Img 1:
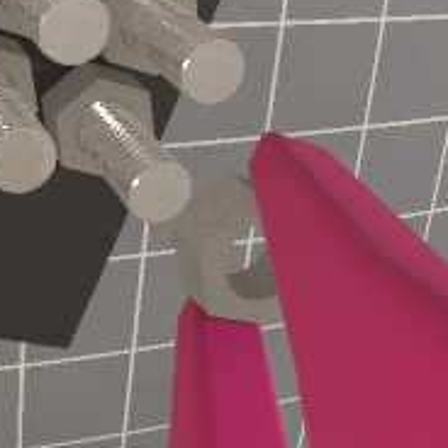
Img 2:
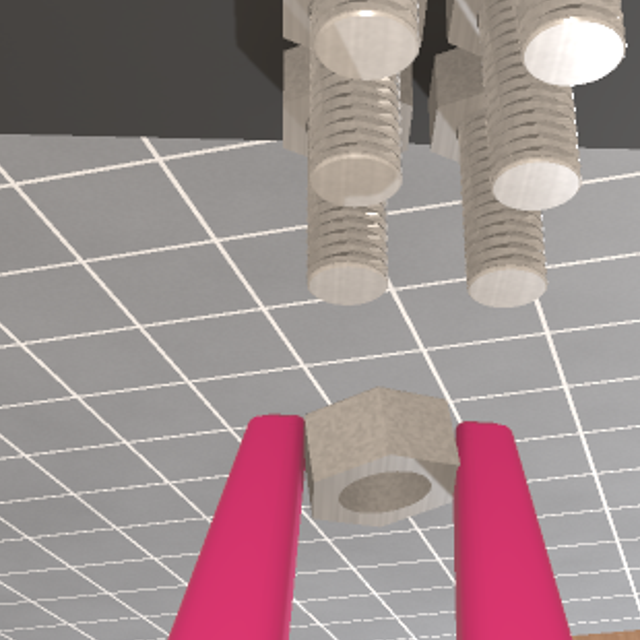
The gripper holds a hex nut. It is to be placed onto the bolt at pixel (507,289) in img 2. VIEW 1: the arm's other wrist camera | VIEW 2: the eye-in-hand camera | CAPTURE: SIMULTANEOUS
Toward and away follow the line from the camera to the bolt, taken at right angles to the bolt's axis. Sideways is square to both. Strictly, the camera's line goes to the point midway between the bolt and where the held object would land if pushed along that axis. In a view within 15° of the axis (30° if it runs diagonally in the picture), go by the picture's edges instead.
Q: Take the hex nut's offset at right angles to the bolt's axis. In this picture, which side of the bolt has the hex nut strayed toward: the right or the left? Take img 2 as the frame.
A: It has strayed toward the left.
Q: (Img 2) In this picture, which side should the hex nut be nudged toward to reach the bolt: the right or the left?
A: It should be nudged toward the right.
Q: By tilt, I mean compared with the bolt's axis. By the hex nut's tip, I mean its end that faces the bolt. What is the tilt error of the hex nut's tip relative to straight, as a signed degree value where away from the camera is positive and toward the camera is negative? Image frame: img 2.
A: +3°
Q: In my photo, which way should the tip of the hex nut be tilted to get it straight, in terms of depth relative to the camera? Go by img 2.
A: Toward the camera
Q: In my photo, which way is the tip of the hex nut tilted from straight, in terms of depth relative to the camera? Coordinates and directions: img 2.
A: Away from the camera
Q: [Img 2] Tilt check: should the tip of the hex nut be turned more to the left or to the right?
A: right
